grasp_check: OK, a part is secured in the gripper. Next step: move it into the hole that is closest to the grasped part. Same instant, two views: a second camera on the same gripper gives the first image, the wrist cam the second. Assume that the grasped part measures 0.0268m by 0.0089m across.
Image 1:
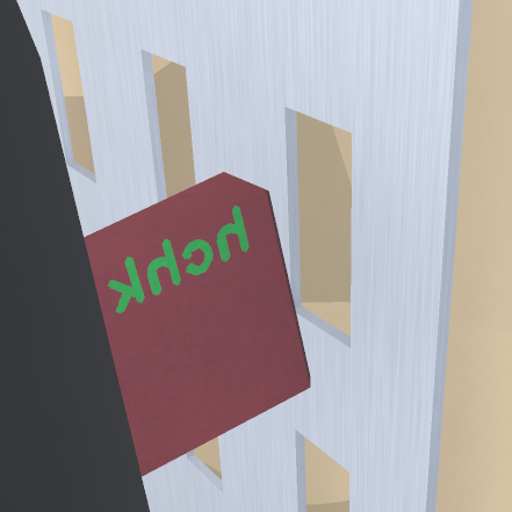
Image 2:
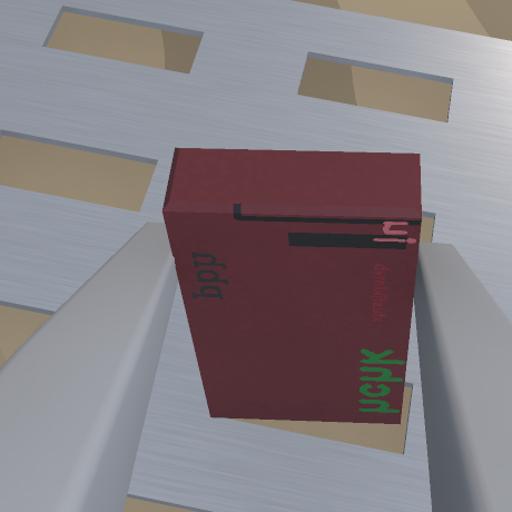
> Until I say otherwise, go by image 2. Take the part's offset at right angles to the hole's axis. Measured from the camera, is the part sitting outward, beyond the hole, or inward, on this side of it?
Inward
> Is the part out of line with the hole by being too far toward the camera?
Yes
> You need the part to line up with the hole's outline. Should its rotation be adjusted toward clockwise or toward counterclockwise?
It should be adjusted toward clockwise.
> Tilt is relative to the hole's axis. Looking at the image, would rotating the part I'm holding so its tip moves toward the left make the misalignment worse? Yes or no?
No
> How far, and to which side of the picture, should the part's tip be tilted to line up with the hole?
6° to the left
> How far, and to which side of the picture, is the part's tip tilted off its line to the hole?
6° to the right
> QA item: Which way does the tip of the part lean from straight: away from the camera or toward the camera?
The tip leans 4° toward the camera.
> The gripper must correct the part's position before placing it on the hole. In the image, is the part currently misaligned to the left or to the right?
To the left
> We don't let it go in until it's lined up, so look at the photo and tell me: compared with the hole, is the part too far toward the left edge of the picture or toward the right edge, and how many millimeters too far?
Toward the left edge, 1 mm
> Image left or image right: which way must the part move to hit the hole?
Image right
